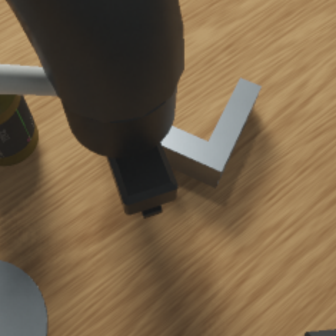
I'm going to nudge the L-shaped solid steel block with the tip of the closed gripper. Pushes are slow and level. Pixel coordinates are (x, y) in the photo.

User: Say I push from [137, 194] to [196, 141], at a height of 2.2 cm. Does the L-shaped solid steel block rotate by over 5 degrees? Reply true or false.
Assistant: false
